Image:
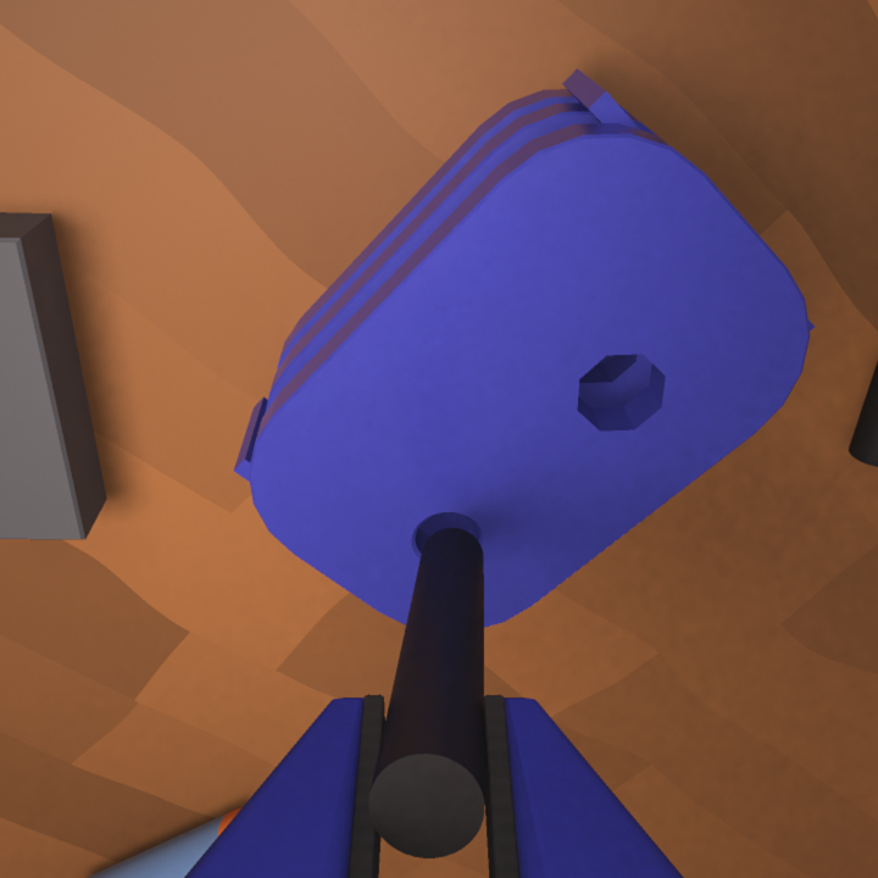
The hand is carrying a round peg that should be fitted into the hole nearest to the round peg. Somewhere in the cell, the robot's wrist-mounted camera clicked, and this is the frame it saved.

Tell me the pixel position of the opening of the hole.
(447, 541)

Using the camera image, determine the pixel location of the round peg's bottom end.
(452, 557)

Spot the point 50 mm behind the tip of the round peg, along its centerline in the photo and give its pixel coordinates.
(433, 737)

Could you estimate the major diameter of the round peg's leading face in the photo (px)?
62 px

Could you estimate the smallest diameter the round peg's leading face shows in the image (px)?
59 px

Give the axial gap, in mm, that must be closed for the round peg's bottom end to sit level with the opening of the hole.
9.2 mm

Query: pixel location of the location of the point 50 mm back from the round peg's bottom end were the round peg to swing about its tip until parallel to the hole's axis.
(477, 876)

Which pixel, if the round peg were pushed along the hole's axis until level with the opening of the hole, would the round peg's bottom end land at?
(449, 521)

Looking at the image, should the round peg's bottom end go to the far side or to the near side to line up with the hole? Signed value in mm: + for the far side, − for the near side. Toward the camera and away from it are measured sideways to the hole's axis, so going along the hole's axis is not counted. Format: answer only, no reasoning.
3.9

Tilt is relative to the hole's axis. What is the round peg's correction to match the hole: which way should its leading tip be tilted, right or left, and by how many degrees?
Left, 4 degrees

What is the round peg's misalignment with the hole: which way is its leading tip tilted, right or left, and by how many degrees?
Right, 4 degrees

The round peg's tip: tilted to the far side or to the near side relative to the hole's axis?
Far side

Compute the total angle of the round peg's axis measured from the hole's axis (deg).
20 degrees
